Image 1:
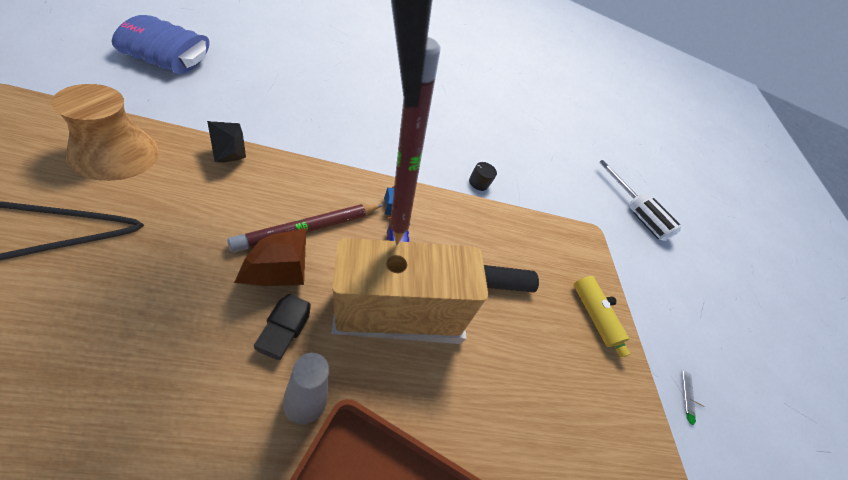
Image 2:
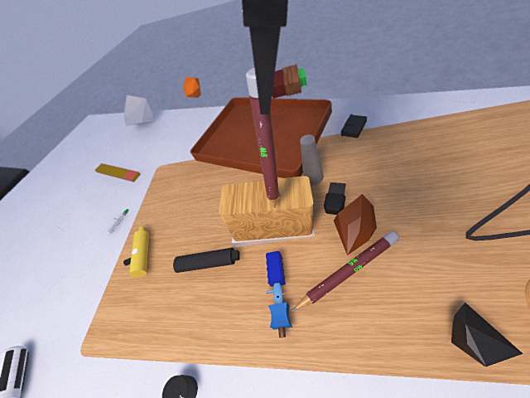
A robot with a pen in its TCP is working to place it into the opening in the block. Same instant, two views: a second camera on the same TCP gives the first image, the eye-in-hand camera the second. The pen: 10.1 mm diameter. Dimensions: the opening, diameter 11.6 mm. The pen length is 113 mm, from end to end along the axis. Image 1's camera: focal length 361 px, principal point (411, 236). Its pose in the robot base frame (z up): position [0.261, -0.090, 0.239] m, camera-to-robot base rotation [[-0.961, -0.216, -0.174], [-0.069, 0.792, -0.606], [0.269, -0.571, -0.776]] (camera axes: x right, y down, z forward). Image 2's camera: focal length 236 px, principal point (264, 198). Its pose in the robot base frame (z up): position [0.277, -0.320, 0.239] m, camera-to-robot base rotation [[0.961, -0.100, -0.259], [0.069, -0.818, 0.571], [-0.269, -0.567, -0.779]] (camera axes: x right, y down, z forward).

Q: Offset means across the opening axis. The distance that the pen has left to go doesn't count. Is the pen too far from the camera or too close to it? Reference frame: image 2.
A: Too close to the camera, by 13 mm.
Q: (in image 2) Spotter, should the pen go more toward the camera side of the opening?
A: No
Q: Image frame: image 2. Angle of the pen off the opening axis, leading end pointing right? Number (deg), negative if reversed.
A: -2
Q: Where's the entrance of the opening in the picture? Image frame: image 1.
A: (396, 264)
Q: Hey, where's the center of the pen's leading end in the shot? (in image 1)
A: (396, 244)
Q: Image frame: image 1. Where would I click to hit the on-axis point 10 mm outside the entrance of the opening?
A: (398, 254)
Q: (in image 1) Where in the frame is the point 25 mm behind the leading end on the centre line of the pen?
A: (400, 217)
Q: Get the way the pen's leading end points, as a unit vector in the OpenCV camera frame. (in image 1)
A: [-0.11, 0.57, 0.81]
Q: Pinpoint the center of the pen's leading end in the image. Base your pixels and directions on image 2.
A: (274, 207)
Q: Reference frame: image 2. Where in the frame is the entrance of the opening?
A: (274, 195)
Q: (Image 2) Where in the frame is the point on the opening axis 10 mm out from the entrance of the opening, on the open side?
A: (272, 188)
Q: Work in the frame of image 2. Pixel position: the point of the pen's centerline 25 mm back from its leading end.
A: (272, 189)
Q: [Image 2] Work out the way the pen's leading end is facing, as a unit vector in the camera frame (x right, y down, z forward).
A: [0.11, 0.60, 0.79]
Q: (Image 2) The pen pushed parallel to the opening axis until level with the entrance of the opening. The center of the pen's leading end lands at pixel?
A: (274, 207)
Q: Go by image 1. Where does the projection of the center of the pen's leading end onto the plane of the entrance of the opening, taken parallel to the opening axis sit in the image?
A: (396, 244)
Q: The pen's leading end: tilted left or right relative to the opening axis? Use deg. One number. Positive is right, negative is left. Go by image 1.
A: 2
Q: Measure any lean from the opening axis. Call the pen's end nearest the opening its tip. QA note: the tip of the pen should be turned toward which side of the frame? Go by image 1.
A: Left
